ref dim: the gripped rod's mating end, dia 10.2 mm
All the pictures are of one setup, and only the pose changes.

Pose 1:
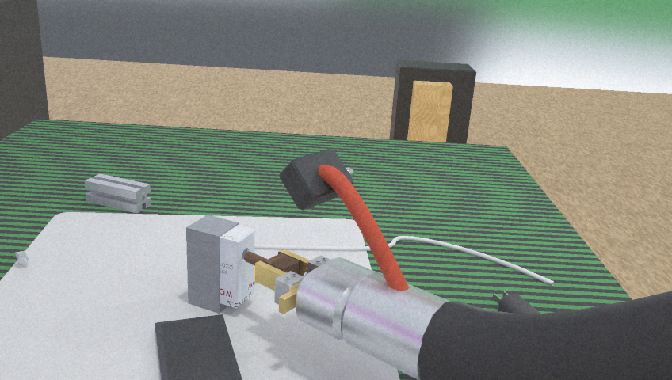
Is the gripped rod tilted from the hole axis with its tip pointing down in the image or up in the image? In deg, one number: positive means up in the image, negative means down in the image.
7

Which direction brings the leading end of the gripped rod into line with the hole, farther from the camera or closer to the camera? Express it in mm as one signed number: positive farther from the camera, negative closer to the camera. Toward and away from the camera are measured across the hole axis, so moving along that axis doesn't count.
2.3

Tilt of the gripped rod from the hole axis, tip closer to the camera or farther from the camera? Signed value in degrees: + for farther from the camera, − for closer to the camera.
13

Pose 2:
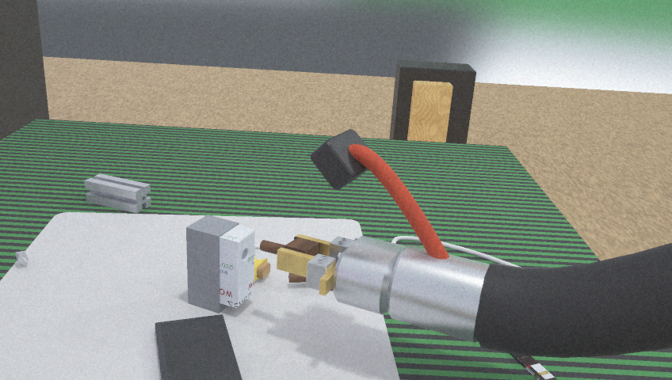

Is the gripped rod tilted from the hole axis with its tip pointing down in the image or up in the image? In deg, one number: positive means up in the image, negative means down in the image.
-1

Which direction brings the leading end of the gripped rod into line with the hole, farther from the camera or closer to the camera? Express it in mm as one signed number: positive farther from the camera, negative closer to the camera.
7.9

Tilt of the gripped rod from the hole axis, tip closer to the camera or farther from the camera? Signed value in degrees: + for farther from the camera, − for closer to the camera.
7

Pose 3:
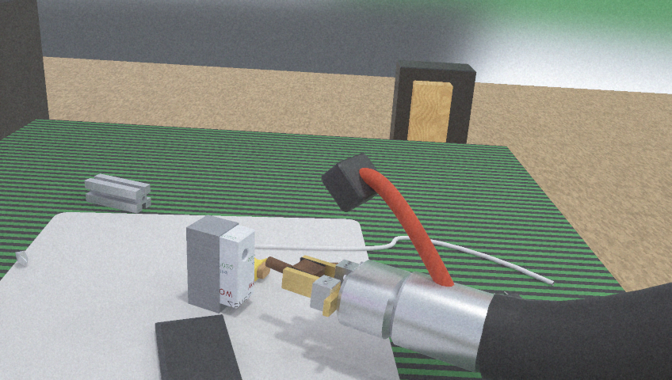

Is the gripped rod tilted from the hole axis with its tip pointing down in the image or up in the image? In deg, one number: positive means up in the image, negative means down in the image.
6

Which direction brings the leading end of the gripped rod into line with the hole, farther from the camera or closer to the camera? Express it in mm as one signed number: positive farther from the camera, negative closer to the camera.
1.8

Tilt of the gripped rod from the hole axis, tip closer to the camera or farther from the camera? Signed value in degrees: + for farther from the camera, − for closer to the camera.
4

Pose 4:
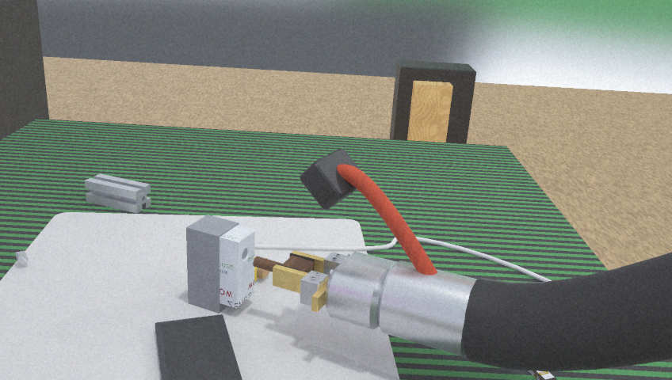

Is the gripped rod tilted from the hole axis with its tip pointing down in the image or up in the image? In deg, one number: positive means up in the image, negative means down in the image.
1

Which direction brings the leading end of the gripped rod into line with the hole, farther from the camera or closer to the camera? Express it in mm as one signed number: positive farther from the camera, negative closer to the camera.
-2.0

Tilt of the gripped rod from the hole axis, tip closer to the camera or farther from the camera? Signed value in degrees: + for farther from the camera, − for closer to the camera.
-4

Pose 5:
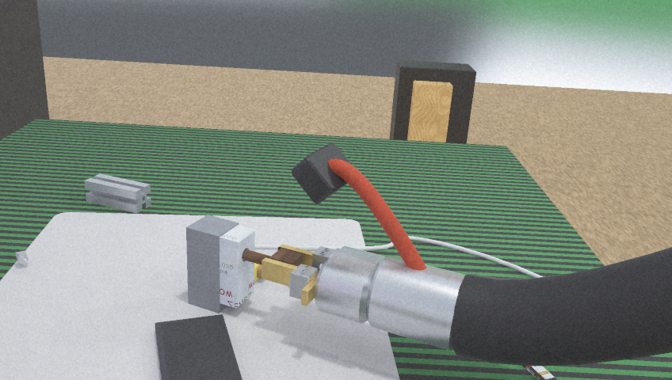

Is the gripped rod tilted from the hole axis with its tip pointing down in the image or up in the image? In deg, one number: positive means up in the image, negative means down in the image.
0

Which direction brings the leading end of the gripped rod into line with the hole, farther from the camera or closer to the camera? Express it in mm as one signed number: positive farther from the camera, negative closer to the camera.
-0.1

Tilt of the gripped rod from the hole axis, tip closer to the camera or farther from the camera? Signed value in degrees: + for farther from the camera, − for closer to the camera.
0
